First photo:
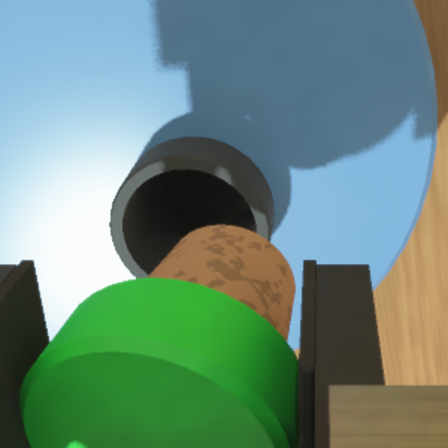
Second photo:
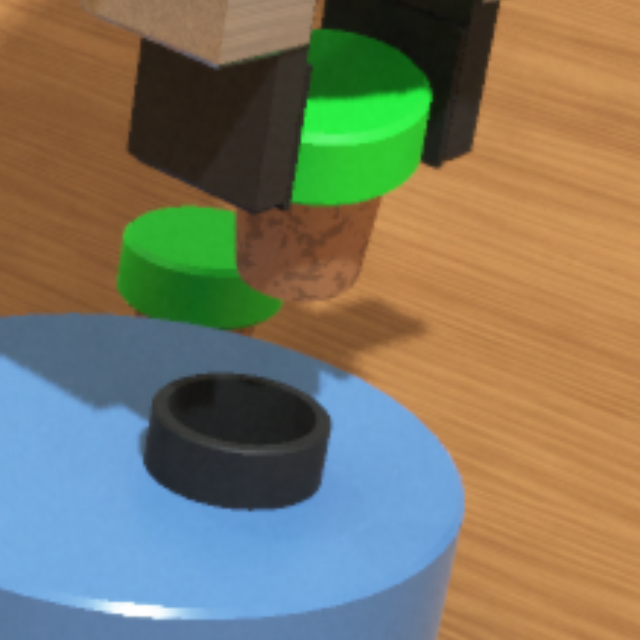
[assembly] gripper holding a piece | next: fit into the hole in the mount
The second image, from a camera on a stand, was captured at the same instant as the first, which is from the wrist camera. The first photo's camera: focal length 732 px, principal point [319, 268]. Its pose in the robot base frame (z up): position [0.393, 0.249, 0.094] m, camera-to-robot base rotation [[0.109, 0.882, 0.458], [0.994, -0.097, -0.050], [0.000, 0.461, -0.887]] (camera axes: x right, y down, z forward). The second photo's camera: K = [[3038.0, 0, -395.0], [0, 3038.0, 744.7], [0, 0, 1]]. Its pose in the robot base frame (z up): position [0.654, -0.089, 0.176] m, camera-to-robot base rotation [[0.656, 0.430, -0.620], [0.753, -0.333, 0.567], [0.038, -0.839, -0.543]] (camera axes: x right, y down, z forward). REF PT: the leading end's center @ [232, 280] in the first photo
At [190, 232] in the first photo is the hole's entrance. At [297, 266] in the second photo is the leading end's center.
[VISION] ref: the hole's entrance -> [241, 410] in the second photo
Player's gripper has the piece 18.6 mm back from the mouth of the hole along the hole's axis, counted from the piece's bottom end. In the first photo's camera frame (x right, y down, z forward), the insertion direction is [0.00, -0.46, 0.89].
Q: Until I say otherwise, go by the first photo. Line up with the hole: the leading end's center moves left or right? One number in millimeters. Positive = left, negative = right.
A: 7.3

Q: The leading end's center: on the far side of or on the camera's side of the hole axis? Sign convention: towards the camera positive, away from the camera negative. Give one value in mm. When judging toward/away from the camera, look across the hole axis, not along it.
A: 4.5

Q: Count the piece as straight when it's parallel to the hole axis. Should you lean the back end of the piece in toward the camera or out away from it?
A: toward

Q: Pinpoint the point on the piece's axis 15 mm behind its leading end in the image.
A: [195, 358]

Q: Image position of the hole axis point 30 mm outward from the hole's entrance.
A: [148, 343]

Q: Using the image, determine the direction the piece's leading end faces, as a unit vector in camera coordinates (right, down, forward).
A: [0.17, -0.55, 0.82]

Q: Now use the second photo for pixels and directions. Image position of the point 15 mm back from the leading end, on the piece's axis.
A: [311, 171]

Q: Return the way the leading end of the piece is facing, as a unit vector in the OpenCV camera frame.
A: [0.04, 0.72, 0.69]

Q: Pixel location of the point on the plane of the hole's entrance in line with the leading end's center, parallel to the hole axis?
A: [275, 391]

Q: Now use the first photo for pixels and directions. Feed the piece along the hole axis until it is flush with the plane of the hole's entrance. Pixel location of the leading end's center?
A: [245, 221]

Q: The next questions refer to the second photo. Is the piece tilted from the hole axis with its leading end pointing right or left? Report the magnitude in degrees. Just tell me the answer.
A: 1 degree right
